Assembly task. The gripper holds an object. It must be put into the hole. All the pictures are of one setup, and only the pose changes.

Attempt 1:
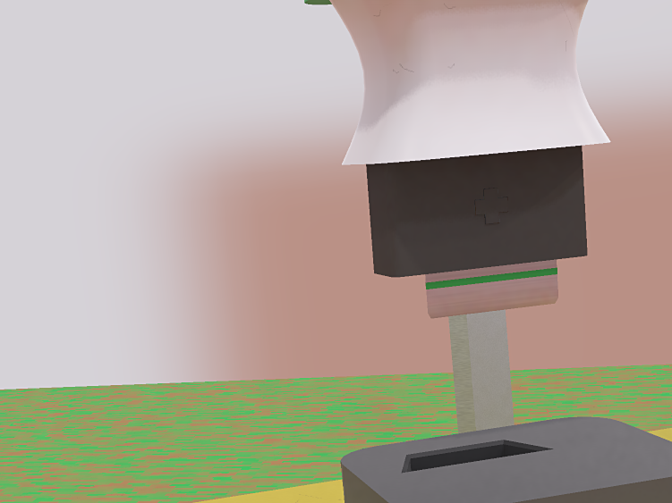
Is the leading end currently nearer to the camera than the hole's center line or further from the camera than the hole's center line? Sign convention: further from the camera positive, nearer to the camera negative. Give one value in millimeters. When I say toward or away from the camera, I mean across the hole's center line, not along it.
11.7
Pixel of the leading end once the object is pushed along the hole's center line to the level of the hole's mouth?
(493, 437)
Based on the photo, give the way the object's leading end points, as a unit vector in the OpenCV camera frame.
[0.09, 0.99, 0.13]

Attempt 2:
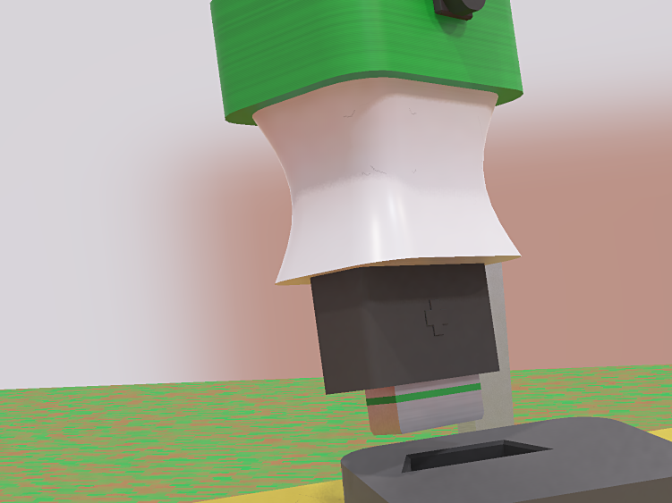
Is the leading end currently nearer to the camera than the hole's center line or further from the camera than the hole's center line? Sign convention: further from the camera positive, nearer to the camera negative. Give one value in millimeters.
-2.8
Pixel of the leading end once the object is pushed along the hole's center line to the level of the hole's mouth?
(425, 460)
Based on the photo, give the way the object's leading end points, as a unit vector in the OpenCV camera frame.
[0.13, 0.99, -0.06]

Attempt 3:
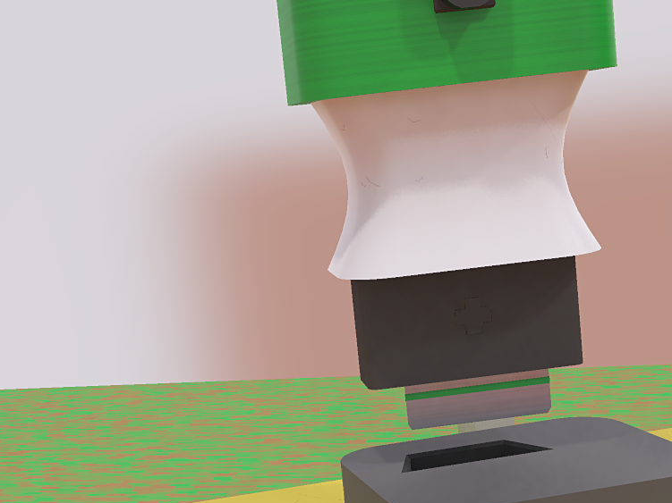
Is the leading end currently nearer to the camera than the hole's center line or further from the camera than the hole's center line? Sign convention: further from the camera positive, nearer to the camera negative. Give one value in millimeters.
0.7
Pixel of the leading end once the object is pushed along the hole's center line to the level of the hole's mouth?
(476, 452)
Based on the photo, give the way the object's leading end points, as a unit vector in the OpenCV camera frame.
[0.11, 0.98, 0.15]

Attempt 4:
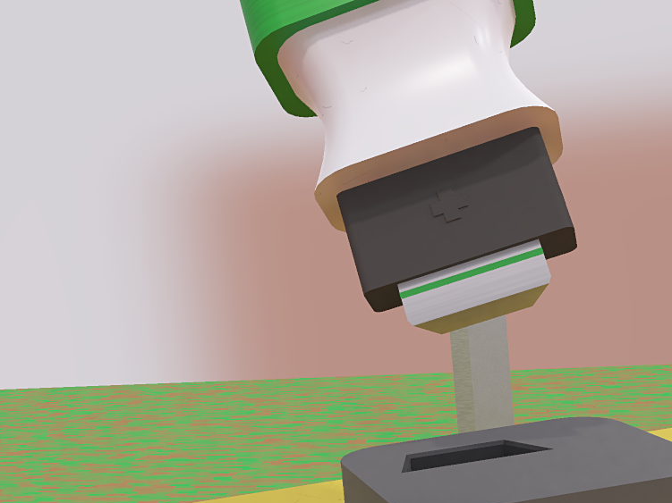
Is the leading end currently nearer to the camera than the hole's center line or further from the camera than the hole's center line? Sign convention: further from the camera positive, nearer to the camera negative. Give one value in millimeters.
-0.3
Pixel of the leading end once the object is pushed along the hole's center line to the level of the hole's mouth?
(495, 452)
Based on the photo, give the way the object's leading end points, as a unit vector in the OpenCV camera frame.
[0.21, 0.90, -0.37]

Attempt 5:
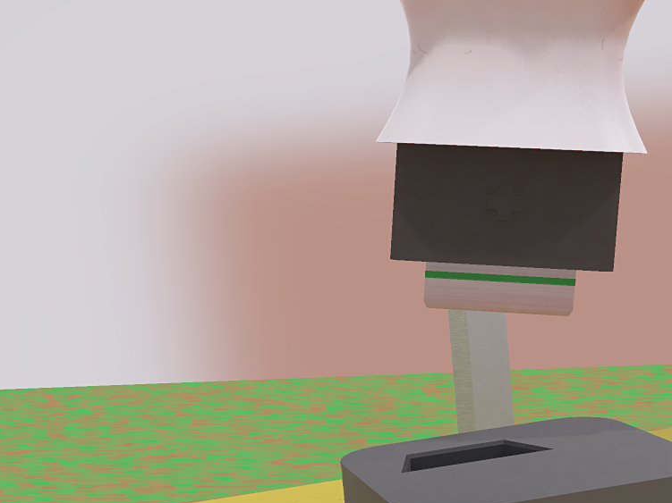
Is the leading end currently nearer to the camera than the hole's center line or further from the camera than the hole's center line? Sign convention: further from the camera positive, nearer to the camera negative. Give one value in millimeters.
2.8
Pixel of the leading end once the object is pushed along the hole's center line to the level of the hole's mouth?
(506, 447)
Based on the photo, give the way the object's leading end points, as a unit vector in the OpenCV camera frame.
[-0.04, 0.99, 0.14]
